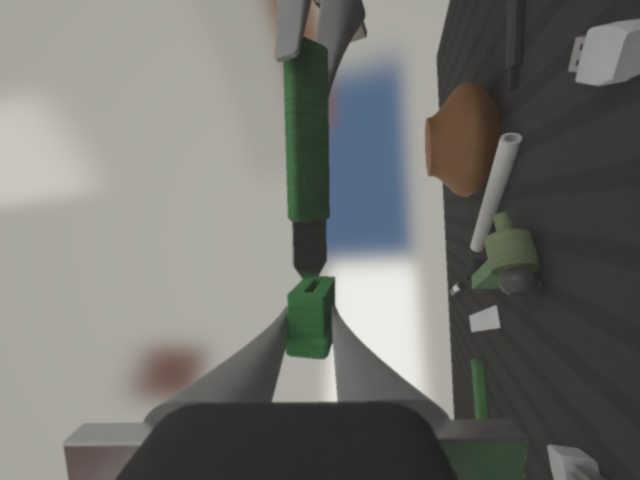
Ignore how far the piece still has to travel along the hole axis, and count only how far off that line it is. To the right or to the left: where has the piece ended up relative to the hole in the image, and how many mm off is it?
To the left, 2 mm
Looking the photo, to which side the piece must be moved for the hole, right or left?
Right
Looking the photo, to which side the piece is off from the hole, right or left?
Left
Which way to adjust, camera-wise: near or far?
Near.
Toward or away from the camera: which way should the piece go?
Toward the camera
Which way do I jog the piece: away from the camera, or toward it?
toward
